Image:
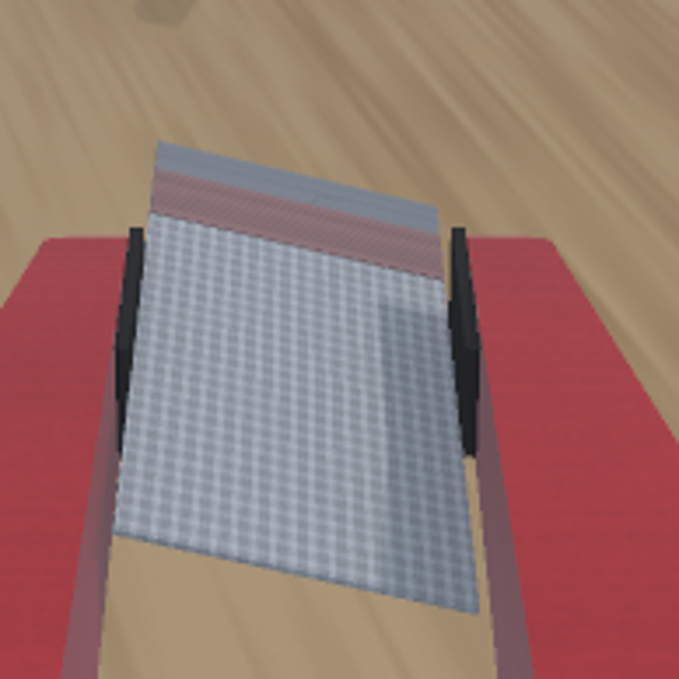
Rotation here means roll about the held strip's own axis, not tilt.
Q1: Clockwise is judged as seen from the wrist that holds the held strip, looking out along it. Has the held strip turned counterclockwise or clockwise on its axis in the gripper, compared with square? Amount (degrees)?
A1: clockwise, 15 degrees

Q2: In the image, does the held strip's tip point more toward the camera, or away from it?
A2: away
